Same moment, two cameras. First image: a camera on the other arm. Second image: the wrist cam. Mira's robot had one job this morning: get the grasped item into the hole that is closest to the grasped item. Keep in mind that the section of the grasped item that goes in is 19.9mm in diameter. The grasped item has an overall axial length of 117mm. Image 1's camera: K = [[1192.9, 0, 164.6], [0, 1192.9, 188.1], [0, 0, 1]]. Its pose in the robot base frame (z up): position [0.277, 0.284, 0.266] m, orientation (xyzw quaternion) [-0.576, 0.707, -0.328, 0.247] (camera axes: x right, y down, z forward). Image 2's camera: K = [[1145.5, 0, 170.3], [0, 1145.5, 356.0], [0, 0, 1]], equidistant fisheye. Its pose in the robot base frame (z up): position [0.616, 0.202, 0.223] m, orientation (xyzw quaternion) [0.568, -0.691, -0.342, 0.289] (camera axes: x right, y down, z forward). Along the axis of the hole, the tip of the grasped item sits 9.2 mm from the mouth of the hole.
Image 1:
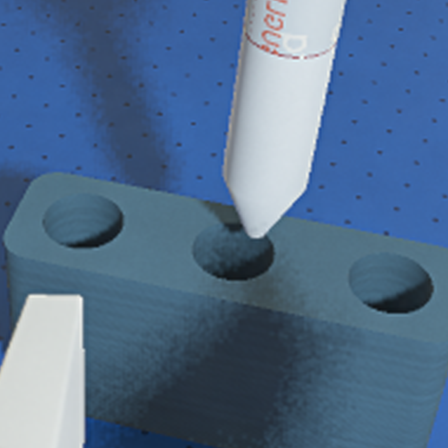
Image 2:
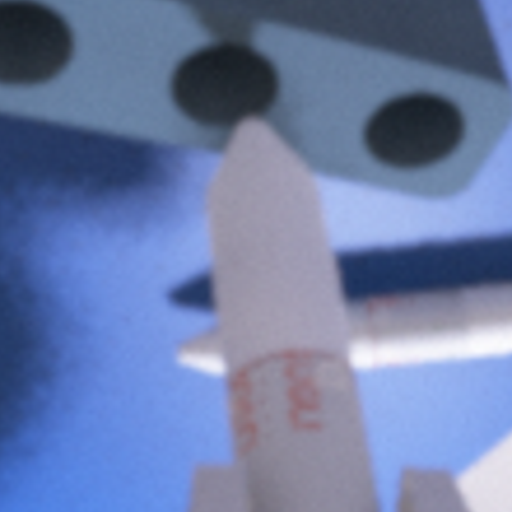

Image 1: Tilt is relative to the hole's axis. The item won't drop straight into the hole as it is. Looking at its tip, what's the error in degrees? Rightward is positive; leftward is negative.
-3°

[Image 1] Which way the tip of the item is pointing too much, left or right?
It points too much to the left.

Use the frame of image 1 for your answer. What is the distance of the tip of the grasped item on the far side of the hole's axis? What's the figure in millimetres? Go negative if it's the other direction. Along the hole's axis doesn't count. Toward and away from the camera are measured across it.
-1.6

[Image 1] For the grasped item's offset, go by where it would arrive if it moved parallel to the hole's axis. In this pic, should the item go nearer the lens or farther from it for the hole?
Farther
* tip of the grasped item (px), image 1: (255, 230)
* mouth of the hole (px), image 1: (233, 250)
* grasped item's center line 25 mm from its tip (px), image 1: (269, 151)
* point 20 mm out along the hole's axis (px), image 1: (239, 191)
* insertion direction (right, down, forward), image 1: [-0.03, 0.75, 0.66]
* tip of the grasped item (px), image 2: (251, 128)
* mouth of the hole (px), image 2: (224, 86)
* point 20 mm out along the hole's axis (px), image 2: (229, 159)
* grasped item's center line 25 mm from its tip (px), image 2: (267, 228)
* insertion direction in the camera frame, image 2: [-0.01, -0.80, 0.60]
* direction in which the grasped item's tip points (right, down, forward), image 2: [-0.06, -0.80, 0.60]
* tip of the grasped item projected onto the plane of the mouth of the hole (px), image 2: (248, 96)
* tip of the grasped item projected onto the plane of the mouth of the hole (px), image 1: (252, 257)
